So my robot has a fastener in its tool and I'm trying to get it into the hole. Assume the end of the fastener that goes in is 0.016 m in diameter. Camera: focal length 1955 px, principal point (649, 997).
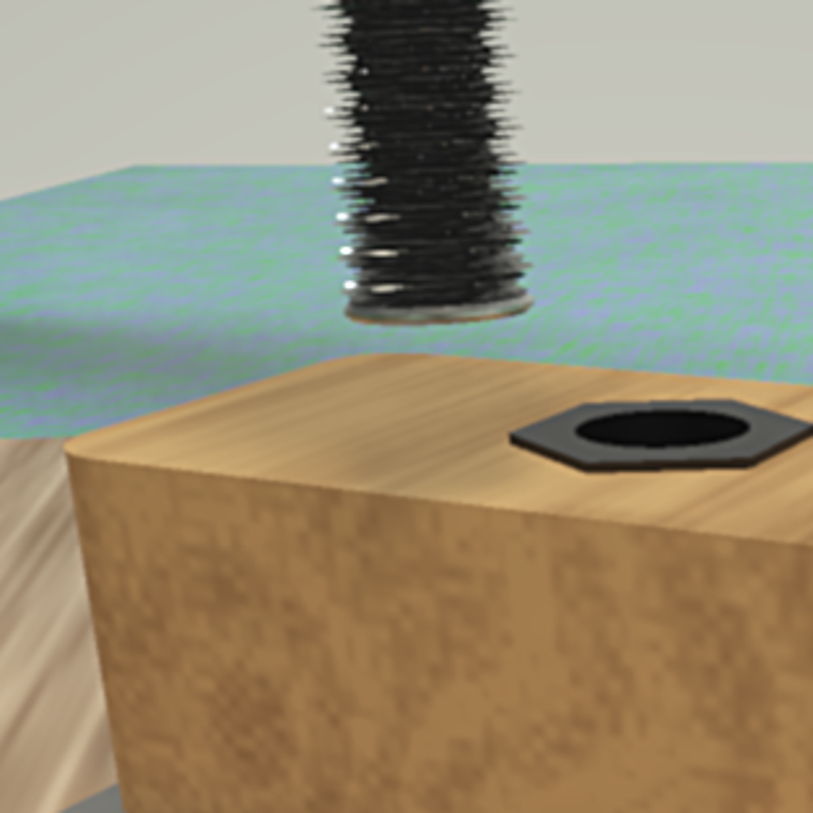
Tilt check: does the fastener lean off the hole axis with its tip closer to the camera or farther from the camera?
Closer
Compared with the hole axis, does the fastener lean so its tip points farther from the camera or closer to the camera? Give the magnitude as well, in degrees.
3° closer
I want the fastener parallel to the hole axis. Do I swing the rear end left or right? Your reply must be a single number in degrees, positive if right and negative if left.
+1
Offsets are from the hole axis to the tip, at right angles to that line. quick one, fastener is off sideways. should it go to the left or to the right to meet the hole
to the right
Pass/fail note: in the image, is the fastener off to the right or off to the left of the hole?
Off to the left
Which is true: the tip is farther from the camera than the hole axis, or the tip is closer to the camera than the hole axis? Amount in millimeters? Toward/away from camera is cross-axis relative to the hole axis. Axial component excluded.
22.3 mm closer
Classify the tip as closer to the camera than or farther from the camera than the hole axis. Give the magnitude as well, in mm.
22.3 mm closer
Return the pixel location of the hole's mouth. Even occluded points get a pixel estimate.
(662, 428)
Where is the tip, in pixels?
(439, 314)
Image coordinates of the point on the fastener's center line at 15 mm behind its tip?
(422, 112)
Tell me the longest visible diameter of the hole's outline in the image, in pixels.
176
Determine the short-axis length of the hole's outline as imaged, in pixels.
39
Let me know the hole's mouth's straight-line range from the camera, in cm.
19.4 cm
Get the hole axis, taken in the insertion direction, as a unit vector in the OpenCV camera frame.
[0.02, 0.88, 0.48]
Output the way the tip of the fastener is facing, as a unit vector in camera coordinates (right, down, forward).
[0.04, 0.90, 0.43]
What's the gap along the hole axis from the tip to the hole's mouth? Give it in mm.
14.6 mm
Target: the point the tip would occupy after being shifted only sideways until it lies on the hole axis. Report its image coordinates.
(659, 266)
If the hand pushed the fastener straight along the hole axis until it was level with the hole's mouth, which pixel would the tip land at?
(452, 493)
